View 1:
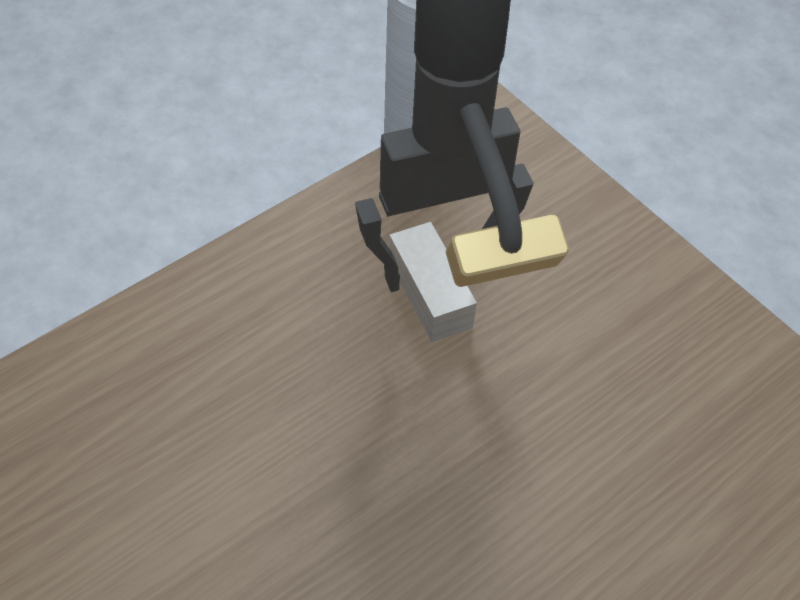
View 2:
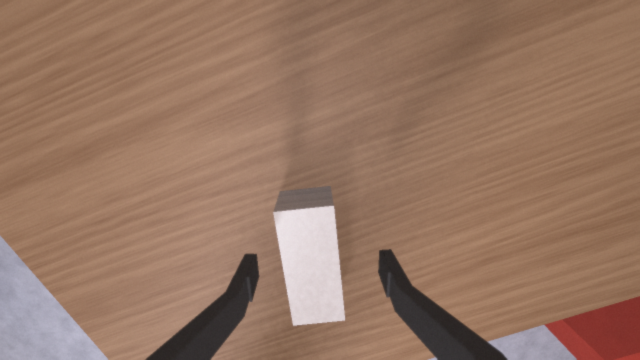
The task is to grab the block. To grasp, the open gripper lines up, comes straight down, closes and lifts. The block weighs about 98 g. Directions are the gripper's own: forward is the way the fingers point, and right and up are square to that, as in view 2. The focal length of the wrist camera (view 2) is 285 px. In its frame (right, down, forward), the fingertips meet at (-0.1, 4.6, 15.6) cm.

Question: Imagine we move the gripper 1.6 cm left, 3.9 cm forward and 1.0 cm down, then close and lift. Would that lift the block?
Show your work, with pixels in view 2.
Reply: Open fingertips: (246, 244) and (342, 241)
Their height above the table: 1.8 cm
Way in: clear.
The fingers overlap it by 1.7 cm from their tips.
Width at the pads: 3.8 cm
Once gripped, the pads press on it about 5° from head-on.
Weight: about 98 g
Center of mass: (312, 255), 1.1 cm horizontally from the middle of where it's gripped
The pads can hold that.
Answer: Yes

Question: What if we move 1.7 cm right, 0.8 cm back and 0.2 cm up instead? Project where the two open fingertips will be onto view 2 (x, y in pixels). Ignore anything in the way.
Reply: (288, 269) and (415, 265)

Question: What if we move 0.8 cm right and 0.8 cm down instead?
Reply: (274, 276) and (392, 272)

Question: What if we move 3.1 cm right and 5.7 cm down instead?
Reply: (317, 342) and (424, 338)

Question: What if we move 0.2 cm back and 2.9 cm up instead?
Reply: (252, 219) and (381, 215)
